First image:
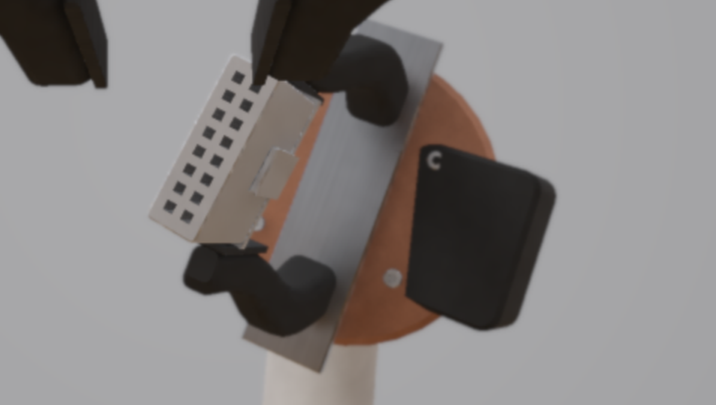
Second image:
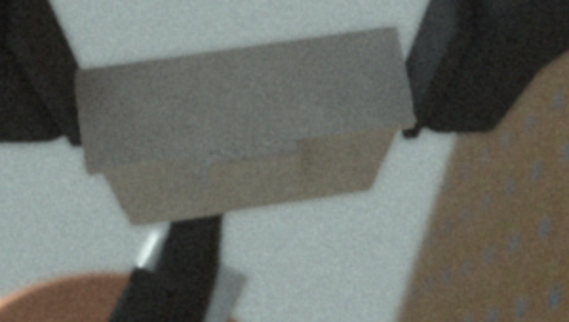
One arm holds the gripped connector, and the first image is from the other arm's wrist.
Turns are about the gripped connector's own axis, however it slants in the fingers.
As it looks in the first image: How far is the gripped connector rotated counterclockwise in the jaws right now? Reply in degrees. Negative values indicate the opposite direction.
-7.3
